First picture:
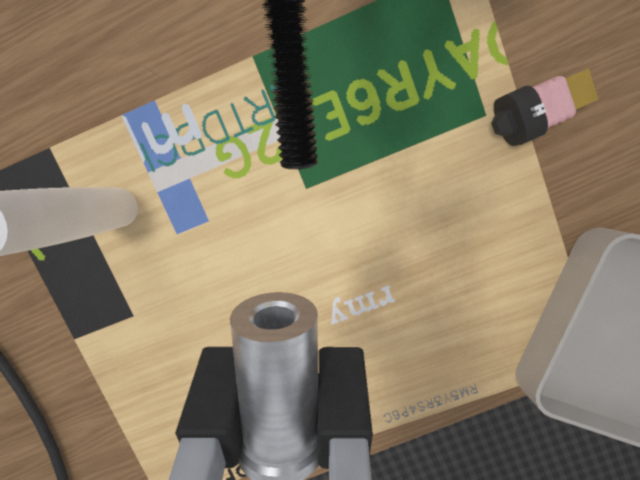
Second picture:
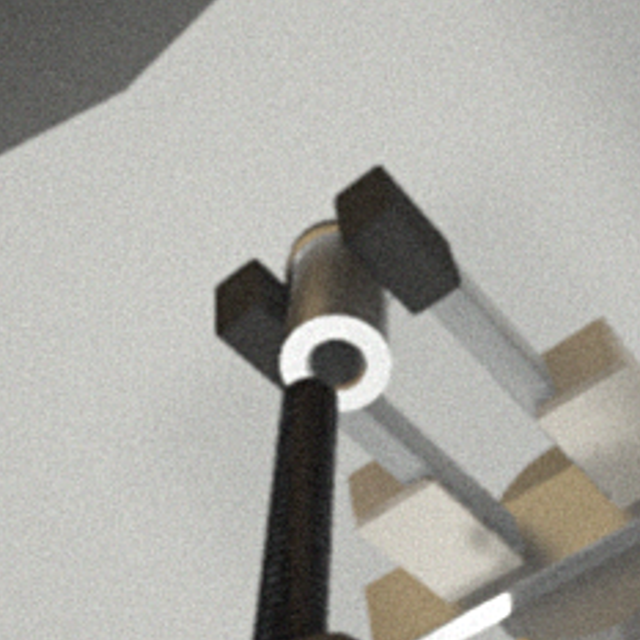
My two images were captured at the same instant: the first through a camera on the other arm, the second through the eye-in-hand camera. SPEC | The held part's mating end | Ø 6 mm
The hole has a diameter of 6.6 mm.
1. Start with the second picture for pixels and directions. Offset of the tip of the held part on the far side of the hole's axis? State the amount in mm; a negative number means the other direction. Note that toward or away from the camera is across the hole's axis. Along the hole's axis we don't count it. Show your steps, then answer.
The second picture: tip at (310, 397), hole at (336, 365)
The first picture: tip at (299, 164), hole at (274, 314)
Let g be the gap along the axis, d the offset away from the second picture's camera, and s the offset to the right in the second picture
s ≈ -2.6 mm
In the second picture it looks 3.4 mm out along the axis: 0.5 g + 0.87 d + 0.02 s = 3.4
In the first picture it looks 22.1 mm out along the axis: 0.83 g - 0.34 d - 0.43 s = 22.1
Solving: g = 21.8 mm, d = -8.5 mm
So: -8.5

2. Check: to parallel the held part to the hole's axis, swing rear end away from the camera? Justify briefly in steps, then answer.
Tip at (310, 397)
20 mm back along its center line: (298, 541)
If it were straight, that would be at (298, 523)
The difference has a component of 19.0 px away from the camera
At about 9.2 px/mm, that's 19.0 / 9.2 = 2.1 mm
Its rear end leans asin(2.1 / 20) = 6° that way, so its tip points towards the camera
So: No

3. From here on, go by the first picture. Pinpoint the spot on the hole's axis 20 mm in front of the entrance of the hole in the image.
(267, 188)

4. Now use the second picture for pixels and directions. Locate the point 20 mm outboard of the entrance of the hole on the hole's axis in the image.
(330, 458)

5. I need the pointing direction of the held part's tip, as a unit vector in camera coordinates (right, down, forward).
[0.02, -0.61, 0.79]

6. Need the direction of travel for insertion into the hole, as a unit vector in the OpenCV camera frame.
[0.02, -0.52, 0.85]

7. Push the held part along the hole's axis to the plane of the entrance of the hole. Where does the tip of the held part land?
(319, 301)

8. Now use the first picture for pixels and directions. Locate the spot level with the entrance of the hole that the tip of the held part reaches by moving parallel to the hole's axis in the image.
(302, 288)

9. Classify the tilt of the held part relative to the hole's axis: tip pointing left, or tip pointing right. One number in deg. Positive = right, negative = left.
4
